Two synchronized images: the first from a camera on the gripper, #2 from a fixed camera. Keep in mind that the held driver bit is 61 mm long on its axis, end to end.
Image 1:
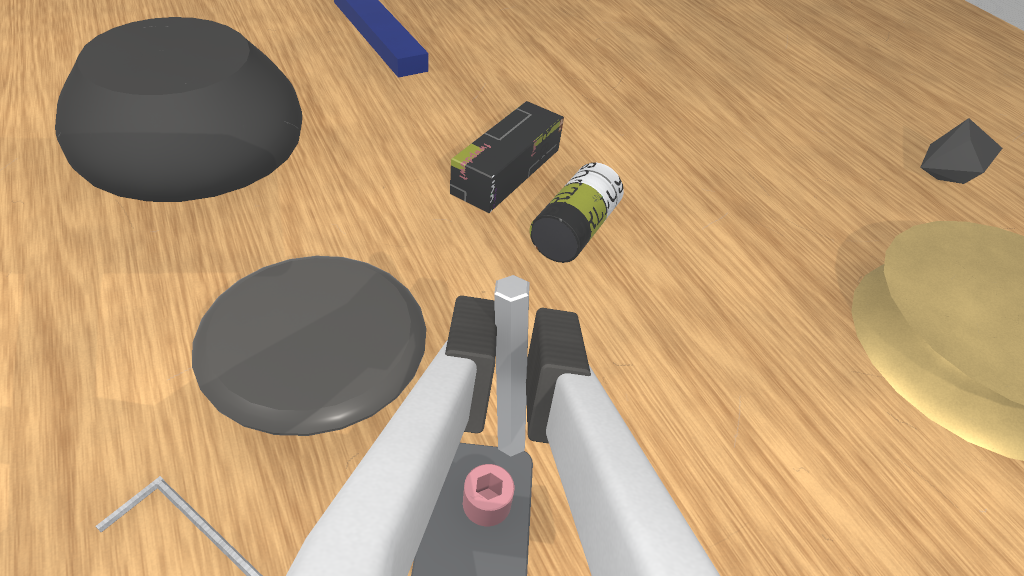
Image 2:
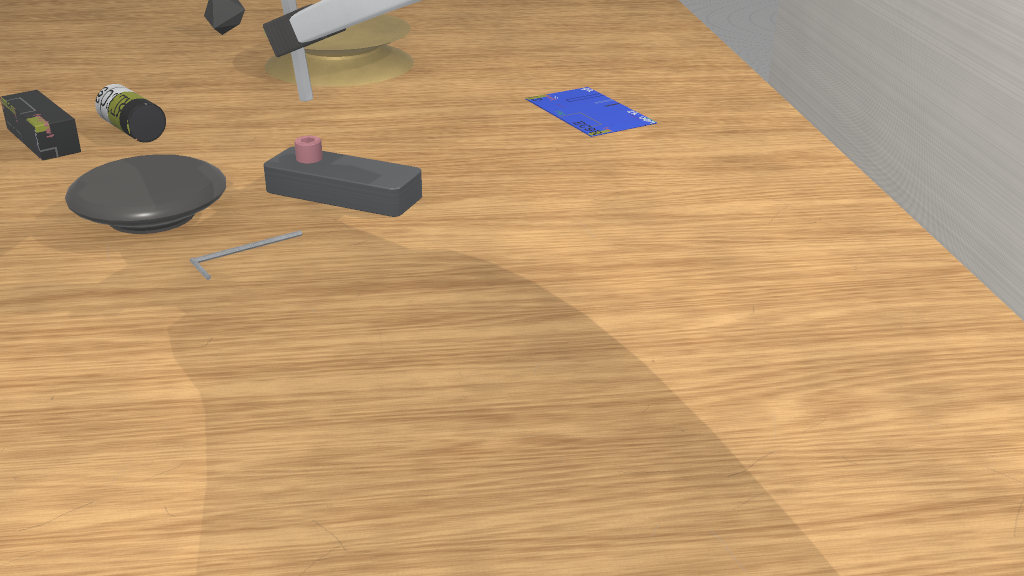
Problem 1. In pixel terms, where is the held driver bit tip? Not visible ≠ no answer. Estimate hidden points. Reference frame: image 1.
[511, 444]

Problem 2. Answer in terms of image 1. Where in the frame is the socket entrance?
[489, 486]

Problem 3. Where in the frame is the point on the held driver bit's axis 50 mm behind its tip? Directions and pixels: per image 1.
[512, 321]

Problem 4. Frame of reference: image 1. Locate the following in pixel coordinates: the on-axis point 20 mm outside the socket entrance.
[494, 452]

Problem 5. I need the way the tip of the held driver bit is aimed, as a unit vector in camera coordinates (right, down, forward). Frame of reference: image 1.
[0.00, 0.72, 0.69]

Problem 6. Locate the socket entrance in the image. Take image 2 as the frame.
[307, 140]

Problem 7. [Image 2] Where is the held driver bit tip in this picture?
[306, 99]

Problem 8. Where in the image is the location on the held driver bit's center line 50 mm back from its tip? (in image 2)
[290, 13]

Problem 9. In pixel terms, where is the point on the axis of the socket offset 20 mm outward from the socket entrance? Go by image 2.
[304, 106]

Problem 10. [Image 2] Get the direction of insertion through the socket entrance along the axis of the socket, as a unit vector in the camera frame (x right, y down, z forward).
[-0.01, 0.87, 0.48]

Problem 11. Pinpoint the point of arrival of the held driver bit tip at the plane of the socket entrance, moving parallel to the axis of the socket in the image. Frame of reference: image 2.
[309, 137]

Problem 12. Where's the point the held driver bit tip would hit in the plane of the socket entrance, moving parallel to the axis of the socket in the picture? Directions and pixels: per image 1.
[504, 483]

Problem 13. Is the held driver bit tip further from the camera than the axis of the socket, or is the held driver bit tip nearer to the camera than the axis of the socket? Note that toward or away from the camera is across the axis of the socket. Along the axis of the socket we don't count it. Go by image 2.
further

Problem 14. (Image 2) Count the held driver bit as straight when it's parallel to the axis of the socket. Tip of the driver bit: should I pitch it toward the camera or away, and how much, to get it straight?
Toward, 3°

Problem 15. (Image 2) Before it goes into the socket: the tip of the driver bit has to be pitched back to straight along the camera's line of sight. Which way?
Toward the lens

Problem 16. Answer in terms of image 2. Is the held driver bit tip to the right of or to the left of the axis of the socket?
right

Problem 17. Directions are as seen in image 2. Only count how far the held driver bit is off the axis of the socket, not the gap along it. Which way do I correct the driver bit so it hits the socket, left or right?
left

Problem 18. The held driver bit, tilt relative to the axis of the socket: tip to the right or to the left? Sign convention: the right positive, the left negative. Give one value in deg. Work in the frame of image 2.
5

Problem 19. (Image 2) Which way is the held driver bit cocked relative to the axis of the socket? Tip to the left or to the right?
right

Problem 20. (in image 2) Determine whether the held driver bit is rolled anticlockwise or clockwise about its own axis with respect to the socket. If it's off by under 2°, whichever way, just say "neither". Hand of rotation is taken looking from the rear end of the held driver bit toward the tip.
neither

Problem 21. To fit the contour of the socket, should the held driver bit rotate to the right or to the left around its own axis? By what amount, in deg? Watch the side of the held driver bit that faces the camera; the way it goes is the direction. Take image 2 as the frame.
0°
